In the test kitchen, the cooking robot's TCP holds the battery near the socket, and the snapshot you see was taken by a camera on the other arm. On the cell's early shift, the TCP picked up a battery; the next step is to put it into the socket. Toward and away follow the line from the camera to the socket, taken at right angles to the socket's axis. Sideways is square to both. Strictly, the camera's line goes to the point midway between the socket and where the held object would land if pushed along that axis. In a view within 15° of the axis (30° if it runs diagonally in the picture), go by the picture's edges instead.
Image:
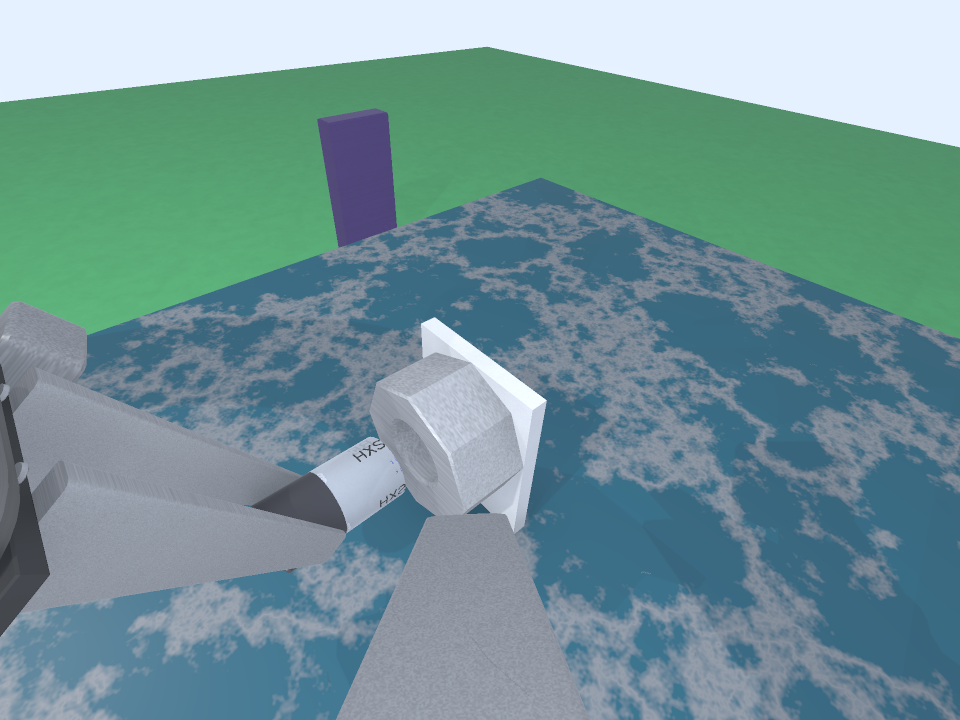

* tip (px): (385, 465)
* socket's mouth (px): (413, 453)
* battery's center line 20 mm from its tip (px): (351, 487)
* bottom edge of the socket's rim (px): (432, 484)
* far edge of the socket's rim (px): (403, 459)
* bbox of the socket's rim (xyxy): [393, 422, 435, 484]
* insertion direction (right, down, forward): [0.75, -0.41, 0.52]
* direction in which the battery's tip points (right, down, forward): [0.69, -0.39, 0.61]
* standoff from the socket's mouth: 12.1 mm
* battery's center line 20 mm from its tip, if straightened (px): (349, 487)
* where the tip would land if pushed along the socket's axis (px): (405, 453)
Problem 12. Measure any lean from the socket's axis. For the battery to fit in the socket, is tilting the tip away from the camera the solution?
No
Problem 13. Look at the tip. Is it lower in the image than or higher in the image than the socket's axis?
higher
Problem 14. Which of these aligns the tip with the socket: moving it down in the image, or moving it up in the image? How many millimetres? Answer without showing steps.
down, 2.6 mm
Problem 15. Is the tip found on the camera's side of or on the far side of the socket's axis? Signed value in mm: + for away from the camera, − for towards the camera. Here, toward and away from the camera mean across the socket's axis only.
10.6
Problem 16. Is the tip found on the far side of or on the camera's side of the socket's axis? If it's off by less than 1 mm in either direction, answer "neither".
far side
